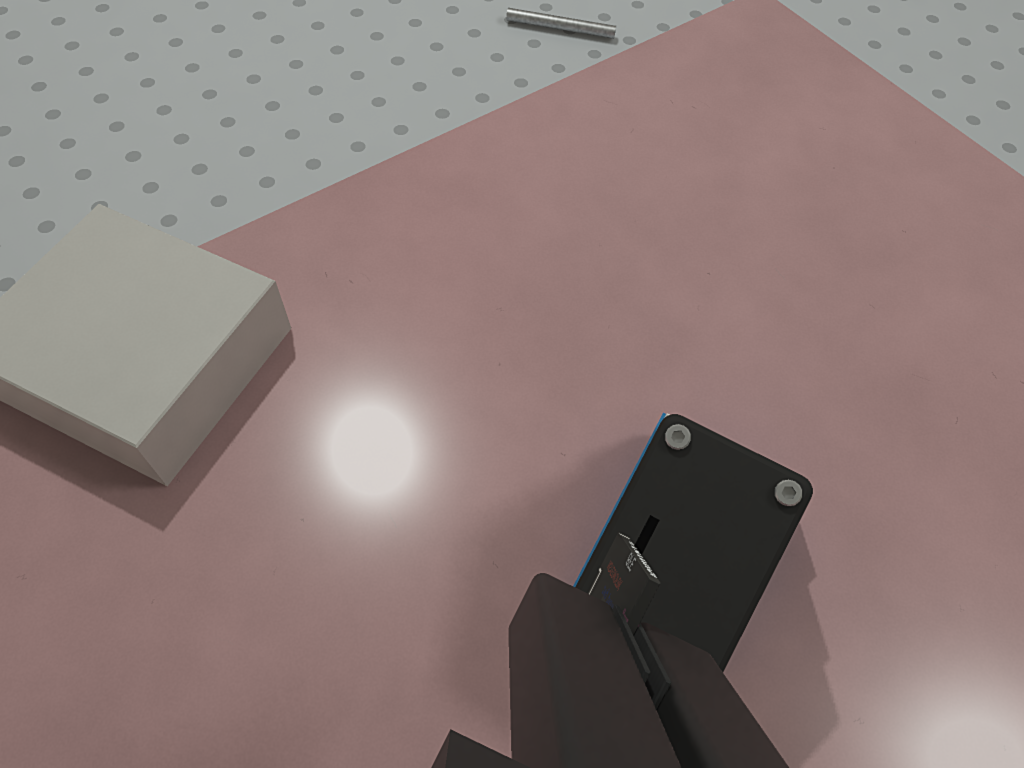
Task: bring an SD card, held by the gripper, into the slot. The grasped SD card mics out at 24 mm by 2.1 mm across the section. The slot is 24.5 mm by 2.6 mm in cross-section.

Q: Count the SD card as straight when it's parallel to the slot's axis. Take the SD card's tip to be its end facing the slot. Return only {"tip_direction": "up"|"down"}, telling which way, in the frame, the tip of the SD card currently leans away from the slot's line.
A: {"tip_direction": "up"}

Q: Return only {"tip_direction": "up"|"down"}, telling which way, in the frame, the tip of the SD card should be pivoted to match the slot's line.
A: {"tip_direction": "down"}

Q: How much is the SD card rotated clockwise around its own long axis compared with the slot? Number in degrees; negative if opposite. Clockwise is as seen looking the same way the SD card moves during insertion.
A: -1

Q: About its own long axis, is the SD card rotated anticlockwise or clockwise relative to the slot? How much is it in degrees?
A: anticlockwise, 1 degree

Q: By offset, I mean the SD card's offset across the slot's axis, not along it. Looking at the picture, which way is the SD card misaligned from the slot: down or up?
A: Down

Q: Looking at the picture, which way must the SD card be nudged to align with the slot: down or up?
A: Up

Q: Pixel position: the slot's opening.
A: (631, 562)

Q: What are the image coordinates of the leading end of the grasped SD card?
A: (594, 589)

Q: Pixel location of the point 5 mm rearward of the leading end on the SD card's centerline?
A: (597, 597)

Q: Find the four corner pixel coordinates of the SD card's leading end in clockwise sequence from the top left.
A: (618, 531), (627, 536), (571, 647), (561, 643)

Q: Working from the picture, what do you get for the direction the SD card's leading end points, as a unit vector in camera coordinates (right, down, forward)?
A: [-0.01, -0.03, 1.00]

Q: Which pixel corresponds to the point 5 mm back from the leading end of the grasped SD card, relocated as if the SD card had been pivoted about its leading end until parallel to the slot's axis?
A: (592, 592)

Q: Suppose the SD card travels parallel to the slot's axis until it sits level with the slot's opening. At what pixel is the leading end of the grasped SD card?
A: (610, 572)
